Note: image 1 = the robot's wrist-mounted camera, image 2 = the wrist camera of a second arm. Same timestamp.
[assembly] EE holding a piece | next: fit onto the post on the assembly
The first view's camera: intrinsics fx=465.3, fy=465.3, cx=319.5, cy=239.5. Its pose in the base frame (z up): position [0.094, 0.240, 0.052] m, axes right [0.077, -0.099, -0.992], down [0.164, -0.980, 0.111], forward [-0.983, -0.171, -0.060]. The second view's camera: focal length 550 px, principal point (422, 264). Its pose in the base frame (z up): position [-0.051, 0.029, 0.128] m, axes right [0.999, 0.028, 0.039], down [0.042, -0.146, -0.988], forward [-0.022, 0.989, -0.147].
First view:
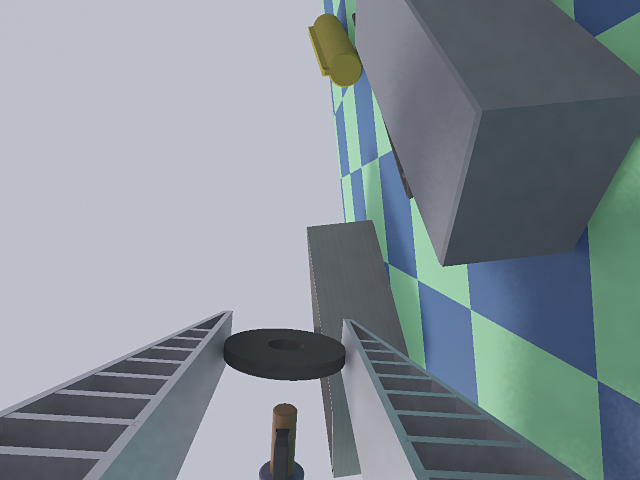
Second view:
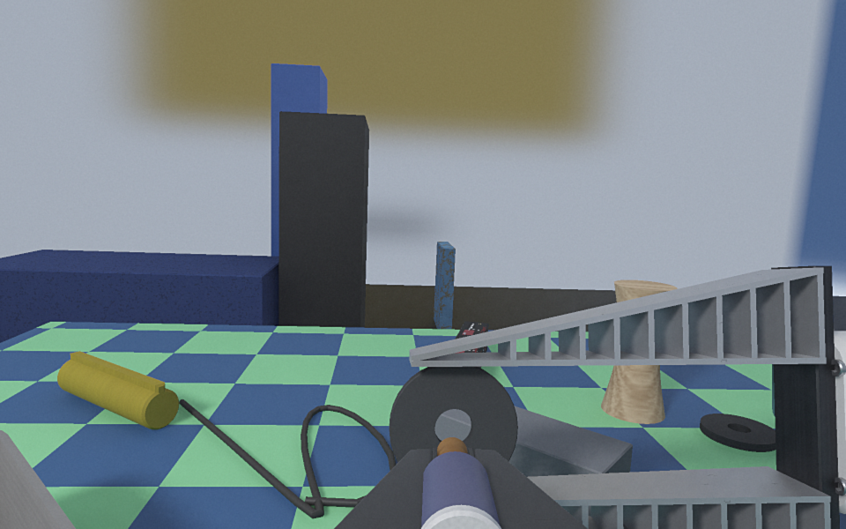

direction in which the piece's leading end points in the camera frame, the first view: [-0.08, 0.99, 0.07]
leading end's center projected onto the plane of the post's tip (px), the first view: (281, 410)
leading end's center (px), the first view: (284, 358)
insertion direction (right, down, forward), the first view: [-0.06, 0.99, 0.16]
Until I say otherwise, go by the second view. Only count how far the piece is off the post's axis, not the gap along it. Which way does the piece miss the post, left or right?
right
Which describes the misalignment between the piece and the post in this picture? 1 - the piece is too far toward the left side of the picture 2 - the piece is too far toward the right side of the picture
2
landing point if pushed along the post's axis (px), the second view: (456, 447)
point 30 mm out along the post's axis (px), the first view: (290, 318)
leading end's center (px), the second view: (454, 428)
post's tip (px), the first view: (285, 408)
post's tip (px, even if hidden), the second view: (452, 451)
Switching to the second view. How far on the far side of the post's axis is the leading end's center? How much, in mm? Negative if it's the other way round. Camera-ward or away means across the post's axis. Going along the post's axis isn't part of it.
-1
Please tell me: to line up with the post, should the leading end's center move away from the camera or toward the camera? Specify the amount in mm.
away, 1 mm
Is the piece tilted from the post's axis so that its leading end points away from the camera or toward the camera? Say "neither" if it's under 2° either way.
neither
